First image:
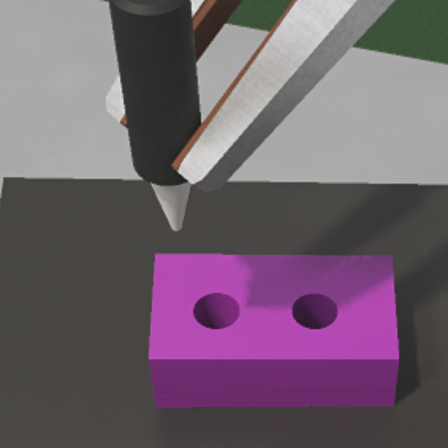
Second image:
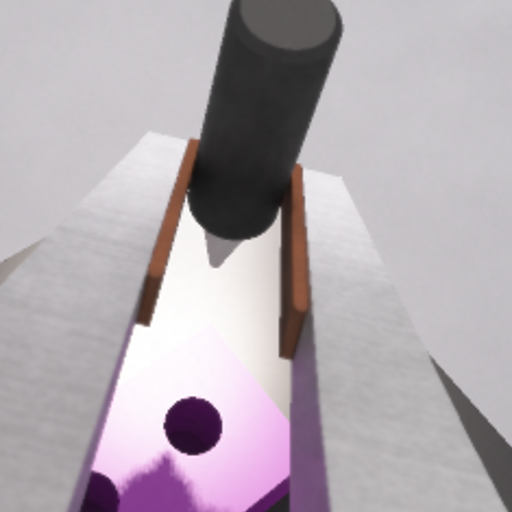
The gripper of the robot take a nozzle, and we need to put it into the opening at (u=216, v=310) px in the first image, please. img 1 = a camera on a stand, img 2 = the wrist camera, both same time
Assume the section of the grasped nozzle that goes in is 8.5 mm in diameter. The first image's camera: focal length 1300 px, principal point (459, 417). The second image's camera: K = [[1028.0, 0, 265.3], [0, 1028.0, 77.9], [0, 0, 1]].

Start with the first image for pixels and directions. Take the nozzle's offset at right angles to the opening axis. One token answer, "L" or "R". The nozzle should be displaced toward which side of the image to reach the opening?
R
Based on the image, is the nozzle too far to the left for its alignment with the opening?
Yes
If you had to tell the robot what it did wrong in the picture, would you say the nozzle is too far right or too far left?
I'd say it's too far left.
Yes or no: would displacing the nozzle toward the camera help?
No
